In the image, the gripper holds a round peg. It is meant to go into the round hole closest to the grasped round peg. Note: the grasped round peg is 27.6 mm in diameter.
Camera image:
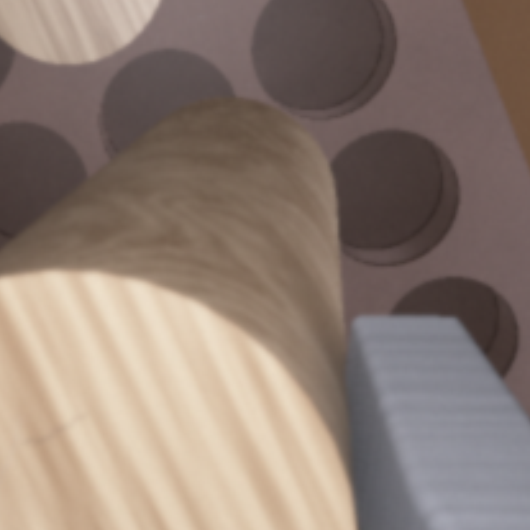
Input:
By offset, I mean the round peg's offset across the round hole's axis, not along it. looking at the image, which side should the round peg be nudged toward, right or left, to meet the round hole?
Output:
left
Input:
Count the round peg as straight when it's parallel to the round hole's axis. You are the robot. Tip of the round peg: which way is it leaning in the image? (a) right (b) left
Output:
a
